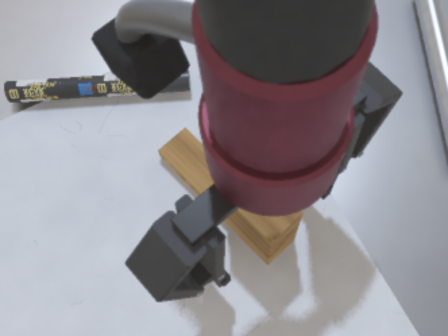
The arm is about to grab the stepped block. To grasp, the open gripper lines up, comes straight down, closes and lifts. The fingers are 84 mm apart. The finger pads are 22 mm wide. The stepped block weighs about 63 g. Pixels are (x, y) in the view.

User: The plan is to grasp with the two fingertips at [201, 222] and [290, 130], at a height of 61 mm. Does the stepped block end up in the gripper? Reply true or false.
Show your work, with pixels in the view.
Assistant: Way in: clear.
The fingers overlap it by 6 mm from their tips.
Width at the pads: 28 mm
Once gripped, the pads press on it head-on.
Weight: about 63 g
Center of mass: [247, 207], 4 mm horizontally from the middle of where it's gripped
The pads can hold that.
Answer: true
